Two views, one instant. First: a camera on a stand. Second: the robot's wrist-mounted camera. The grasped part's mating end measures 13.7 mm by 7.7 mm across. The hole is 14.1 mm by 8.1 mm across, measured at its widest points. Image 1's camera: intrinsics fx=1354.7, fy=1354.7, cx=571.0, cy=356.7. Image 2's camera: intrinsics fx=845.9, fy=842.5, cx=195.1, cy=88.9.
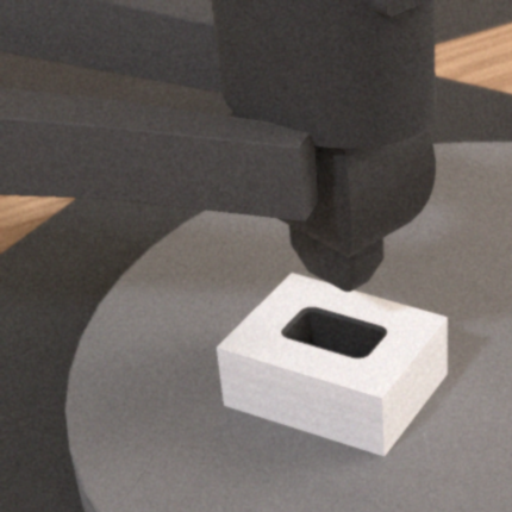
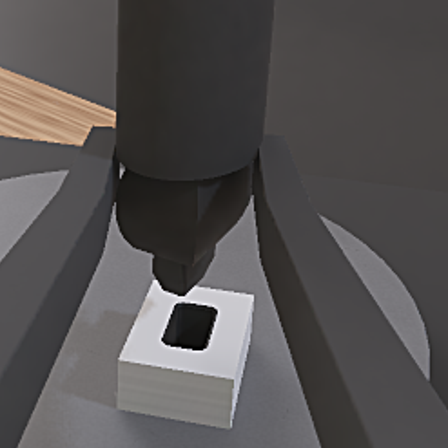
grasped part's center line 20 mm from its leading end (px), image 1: (331, 159)
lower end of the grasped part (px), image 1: (338, 274)
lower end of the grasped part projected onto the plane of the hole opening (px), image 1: (341, 325)
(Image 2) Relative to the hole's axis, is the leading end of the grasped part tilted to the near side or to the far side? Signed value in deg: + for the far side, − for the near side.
0
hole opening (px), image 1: (334, 332)
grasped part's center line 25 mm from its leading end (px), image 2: (189, 168)
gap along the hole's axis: 9.7 mm
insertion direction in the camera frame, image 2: [-0.05, 0.94, 0.34]
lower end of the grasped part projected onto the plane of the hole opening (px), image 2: (181, 323)
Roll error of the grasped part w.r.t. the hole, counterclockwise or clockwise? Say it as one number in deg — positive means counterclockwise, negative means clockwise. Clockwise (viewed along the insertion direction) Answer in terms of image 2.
-17
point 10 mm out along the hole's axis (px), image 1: (331, 279)
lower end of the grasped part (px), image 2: (183, 282)
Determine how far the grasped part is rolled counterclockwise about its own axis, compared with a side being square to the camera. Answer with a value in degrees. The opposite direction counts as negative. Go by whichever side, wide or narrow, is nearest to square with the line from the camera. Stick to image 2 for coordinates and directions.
-27
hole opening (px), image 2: (190, 325)
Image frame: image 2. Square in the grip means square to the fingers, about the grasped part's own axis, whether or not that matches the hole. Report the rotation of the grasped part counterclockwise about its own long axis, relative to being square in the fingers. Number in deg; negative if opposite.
-27
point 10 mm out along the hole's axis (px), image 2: (192, 282)
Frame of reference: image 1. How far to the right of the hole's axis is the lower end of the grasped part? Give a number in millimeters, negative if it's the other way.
1.1
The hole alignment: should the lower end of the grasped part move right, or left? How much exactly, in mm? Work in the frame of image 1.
1.1 mm left
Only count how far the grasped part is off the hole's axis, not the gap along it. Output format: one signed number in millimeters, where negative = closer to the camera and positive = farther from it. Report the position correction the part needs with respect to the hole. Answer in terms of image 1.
-1.6
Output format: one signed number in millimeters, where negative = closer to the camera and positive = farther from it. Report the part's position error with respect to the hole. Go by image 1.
1.6
